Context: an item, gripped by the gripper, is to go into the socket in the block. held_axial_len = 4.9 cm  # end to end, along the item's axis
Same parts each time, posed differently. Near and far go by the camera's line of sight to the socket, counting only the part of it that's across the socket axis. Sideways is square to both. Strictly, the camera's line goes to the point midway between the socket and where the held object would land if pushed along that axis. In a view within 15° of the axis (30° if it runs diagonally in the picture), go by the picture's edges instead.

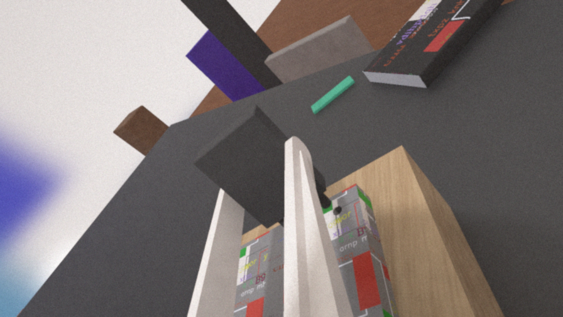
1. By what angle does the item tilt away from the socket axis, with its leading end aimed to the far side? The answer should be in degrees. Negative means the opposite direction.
-5
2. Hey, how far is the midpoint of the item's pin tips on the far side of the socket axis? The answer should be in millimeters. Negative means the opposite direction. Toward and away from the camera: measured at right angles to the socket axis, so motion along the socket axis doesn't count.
-11
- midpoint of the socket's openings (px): (320, 219)
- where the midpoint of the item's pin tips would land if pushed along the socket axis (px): (329, 234)
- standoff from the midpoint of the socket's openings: 14 mm

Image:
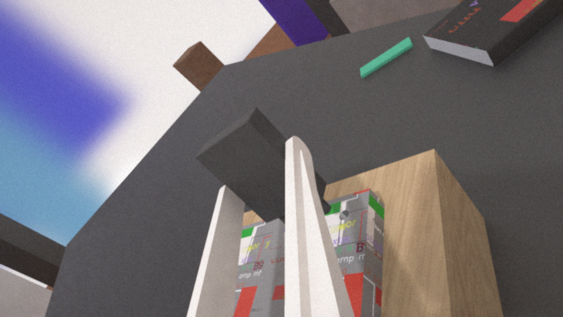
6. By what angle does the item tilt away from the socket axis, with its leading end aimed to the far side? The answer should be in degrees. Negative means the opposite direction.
-6
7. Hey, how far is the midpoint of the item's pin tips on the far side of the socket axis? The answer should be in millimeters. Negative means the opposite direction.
-3
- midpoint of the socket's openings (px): (325, 219)
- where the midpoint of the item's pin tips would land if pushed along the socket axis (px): (323, 230)
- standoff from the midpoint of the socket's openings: 10 mm

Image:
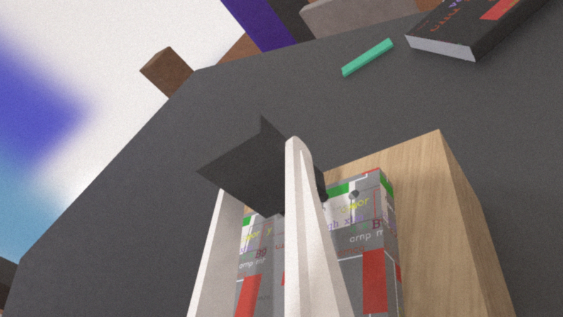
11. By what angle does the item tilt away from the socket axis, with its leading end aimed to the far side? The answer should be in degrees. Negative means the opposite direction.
7
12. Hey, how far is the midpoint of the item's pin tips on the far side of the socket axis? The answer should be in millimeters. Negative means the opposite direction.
7
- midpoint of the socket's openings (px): (333, 200)
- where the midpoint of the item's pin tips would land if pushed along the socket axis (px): (309, 209)
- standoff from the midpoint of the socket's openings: 2 mm

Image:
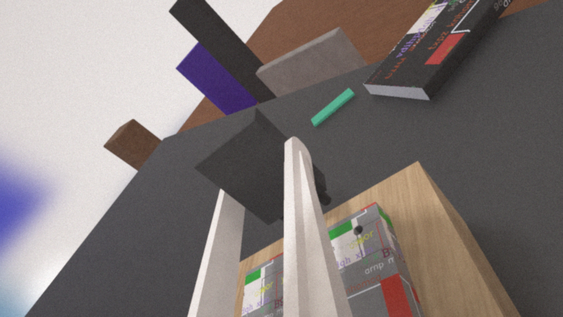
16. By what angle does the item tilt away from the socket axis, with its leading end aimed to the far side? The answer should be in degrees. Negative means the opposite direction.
0
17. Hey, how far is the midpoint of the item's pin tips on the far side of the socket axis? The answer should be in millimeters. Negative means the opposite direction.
0
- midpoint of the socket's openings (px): (340, 239)
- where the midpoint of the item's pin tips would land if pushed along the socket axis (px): (340, 239)
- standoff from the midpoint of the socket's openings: 22 mm

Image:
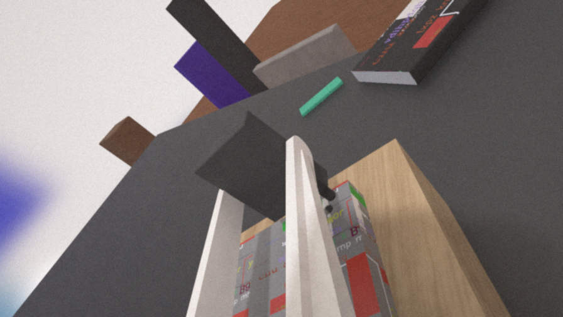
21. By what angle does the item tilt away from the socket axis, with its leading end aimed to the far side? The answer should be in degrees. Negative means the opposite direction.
-3
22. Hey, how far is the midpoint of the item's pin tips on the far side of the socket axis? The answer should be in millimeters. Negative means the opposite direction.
-1
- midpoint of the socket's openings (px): (309, 220)
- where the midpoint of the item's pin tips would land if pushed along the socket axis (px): (318, 210)
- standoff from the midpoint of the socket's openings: 2 mm
